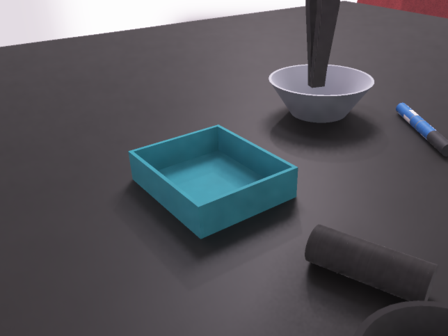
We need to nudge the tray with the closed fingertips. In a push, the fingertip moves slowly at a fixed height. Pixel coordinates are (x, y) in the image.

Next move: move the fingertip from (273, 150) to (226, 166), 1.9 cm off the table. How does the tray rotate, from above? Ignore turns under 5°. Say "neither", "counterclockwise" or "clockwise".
neither
